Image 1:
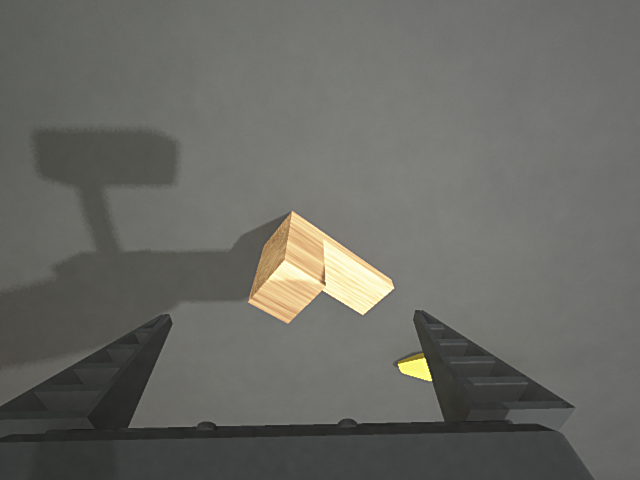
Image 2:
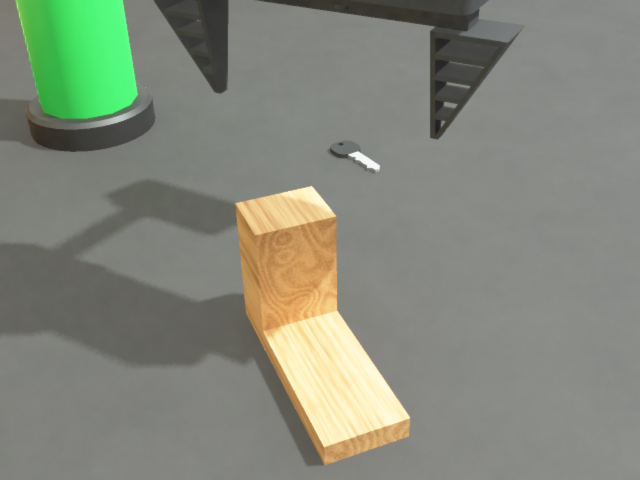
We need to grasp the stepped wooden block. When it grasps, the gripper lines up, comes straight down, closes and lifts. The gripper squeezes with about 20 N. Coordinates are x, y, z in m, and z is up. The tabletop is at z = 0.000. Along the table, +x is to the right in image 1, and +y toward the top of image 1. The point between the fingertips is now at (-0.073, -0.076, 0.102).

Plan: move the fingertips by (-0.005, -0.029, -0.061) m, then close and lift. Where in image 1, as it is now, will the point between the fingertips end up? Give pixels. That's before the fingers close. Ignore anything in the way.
(293, 280)

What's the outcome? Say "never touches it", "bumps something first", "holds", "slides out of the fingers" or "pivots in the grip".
holds

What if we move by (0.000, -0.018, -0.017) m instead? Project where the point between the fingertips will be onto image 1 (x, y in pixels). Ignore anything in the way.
(296, 318)

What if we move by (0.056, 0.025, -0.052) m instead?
(402, 209)
